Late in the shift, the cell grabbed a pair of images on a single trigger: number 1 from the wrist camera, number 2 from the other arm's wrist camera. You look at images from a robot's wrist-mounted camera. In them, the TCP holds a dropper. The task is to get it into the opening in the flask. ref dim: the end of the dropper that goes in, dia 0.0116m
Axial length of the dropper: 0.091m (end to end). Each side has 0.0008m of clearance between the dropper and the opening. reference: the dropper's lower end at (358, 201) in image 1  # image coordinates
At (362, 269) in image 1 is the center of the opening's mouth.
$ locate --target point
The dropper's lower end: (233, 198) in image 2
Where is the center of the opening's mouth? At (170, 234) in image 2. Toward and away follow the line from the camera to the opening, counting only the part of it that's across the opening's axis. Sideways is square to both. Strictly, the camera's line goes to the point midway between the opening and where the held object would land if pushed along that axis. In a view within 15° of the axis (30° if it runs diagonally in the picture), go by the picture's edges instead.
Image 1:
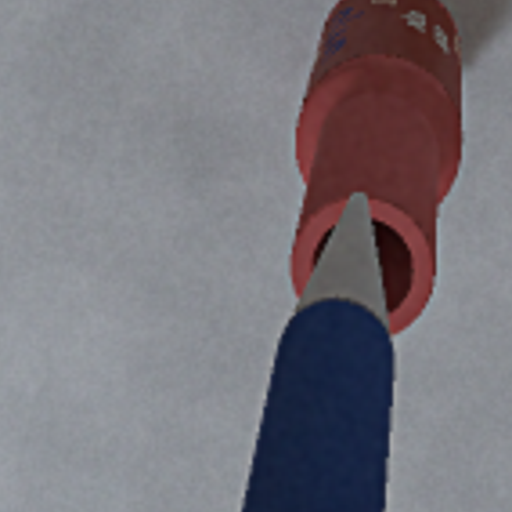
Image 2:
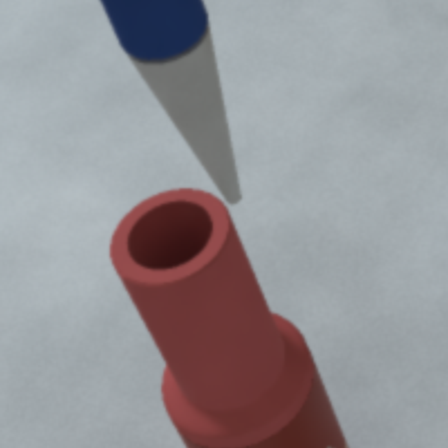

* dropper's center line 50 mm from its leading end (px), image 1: (323, 440)
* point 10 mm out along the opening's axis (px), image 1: (357, 308)
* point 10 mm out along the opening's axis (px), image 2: (150, 194)
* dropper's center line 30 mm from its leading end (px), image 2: (177, 61)
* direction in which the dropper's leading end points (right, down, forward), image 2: [0.09, 0.69, 0.72]
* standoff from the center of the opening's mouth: 7.2 mm
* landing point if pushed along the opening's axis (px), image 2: (245, 227)
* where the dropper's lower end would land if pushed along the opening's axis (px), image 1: (362, 176)

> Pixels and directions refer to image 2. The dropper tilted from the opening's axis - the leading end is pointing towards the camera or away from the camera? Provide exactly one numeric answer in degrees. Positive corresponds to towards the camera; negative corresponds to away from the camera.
0
